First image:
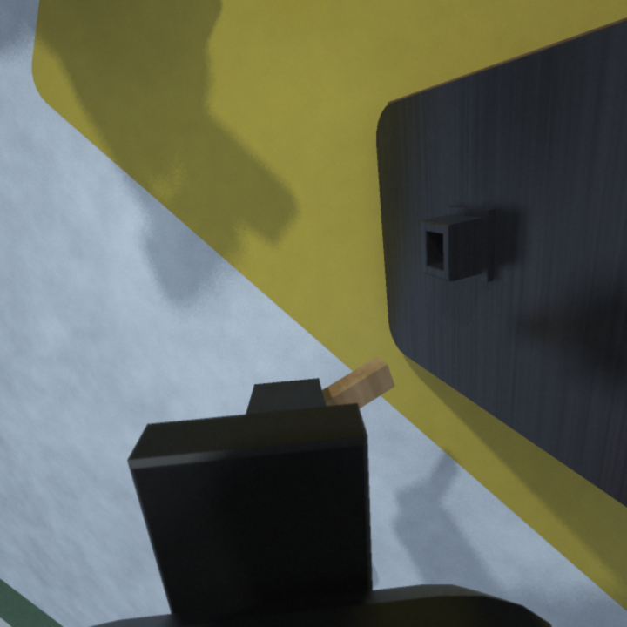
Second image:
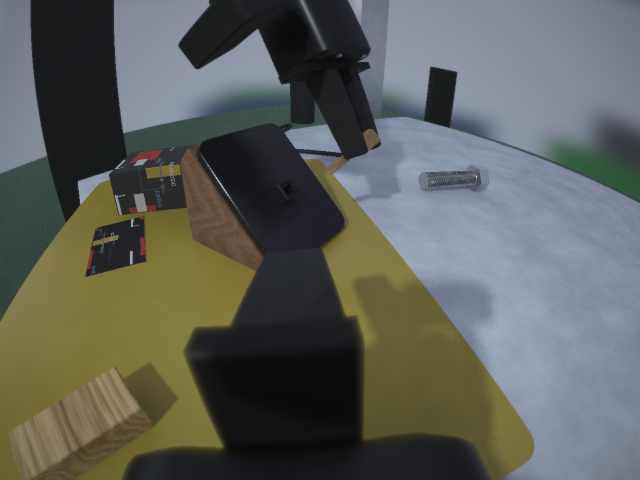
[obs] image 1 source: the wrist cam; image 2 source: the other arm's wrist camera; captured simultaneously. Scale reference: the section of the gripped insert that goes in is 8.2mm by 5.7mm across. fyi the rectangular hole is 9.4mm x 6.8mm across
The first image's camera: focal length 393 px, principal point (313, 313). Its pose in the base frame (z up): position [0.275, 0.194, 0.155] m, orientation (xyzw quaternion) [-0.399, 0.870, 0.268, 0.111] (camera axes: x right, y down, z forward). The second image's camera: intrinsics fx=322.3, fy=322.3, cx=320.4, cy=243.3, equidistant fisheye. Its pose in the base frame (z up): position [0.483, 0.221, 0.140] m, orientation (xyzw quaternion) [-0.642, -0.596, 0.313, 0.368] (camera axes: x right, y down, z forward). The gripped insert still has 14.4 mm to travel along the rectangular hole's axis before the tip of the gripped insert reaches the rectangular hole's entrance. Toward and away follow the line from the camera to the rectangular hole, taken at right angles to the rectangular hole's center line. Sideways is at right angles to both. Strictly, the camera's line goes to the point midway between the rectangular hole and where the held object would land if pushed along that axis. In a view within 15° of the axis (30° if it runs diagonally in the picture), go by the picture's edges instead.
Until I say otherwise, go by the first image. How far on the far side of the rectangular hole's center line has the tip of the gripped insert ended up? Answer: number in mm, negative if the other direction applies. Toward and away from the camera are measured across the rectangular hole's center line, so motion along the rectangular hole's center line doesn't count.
19.1
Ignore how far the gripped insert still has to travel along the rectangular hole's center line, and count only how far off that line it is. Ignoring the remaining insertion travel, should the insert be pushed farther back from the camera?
No.
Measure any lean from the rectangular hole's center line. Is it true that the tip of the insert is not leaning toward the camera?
No
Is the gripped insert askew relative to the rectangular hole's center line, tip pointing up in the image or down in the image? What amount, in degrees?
14° up
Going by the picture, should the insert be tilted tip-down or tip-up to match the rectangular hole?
tip-down
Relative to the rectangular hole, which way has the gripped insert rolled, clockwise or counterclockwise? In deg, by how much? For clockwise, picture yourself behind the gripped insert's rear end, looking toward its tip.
0°
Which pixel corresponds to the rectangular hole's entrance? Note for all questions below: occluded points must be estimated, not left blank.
(434, 250)
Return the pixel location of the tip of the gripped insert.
(386, 371)
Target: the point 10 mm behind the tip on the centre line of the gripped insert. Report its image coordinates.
(357, 388)
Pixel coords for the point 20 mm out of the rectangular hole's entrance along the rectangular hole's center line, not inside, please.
(367, 266)
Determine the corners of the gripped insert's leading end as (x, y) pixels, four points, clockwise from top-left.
(377, 356), (387, 364), (395, 386), (384, 377)
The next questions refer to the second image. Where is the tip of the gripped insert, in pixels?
(329, 171)
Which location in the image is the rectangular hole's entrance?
(289, 188)
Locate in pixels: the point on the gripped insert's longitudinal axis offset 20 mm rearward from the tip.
(348, 156)
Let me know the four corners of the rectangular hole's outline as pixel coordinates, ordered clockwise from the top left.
(282, 187), (290, 183), (295, 190), (287, 194)
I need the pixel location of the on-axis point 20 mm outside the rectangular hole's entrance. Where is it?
(305, 174)
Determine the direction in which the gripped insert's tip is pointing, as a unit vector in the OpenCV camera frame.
[-0.72, 0.50, 0.49]
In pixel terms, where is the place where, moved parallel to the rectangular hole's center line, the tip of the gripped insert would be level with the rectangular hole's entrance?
(317, 180)
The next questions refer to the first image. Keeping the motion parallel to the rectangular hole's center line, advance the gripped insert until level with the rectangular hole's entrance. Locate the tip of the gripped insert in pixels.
(427, 357)
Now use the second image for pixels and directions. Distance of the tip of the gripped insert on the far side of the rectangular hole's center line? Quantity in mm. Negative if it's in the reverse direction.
33.0
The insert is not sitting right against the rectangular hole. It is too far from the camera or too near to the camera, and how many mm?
Too far from the camera, by 33.0 mm.
